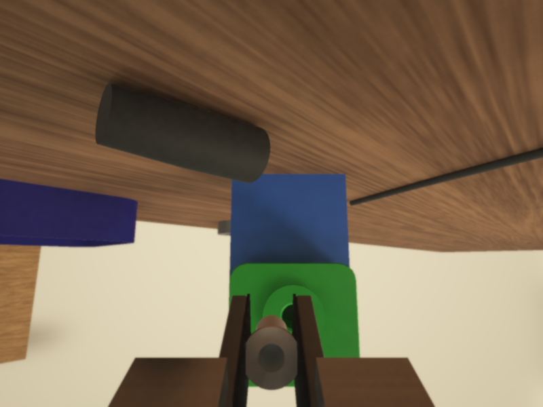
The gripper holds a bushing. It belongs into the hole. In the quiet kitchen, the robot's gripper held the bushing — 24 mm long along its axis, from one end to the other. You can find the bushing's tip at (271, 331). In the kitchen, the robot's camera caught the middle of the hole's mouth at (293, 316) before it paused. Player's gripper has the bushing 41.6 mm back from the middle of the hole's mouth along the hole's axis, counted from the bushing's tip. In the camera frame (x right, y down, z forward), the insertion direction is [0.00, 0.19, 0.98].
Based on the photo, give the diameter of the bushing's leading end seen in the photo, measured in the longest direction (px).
33 px

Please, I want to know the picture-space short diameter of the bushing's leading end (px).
31 px

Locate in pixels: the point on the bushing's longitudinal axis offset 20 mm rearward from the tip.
(271, 352)

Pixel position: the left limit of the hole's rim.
(281, 316)

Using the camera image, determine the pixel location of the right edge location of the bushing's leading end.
(287, 331)

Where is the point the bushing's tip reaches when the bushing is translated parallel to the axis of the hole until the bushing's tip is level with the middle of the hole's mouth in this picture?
(271, 309)

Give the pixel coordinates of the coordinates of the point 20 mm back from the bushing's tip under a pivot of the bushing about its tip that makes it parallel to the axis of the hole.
(271, 352)

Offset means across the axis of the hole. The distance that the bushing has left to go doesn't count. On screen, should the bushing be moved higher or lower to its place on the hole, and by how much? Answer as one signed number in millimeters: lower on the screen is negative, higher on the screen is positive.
-2.8 mm

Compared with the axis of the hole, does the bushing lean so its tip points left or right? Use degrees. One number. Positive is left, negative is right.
0

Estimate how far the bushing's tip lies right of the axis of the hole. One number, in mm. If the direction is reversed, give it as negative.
-8.7

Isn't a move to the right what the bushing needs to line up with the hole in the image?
Yes
